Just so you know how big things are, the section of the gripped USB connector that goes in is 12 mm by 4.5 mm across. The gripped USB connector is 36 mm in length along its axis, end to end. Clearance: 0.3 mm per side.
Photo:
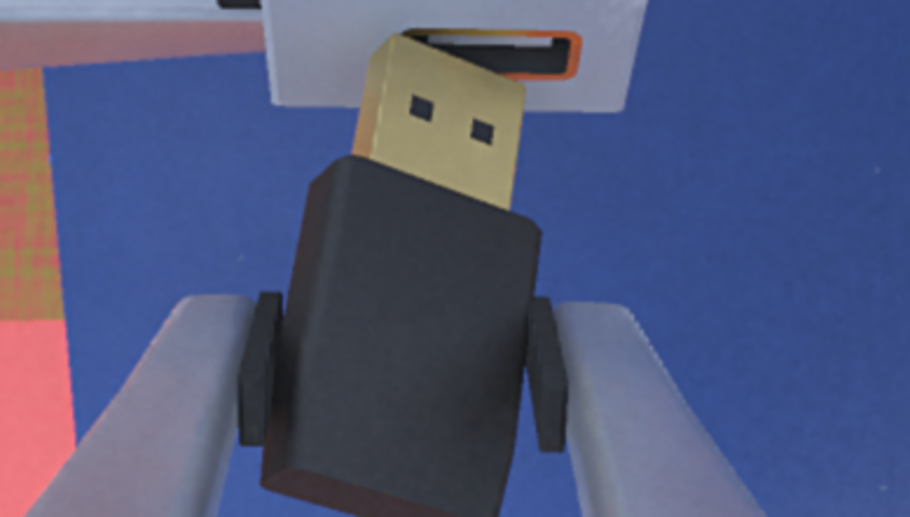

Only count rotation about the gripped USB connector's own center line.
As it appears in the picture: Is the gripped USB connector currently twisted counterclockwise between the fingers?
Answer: No

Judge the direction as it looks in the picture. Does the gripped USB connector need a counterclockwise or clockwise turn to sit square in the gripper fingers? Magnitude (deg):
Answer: Counterclockwise, 25.9°

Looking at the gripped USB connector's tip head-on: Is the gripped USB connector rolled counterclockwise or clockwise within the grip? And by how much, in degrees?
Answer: Counterclockwise, 25.9°

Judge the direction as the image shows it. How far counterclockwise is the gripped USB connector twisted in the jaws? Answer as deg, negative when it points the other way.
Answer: -25.9
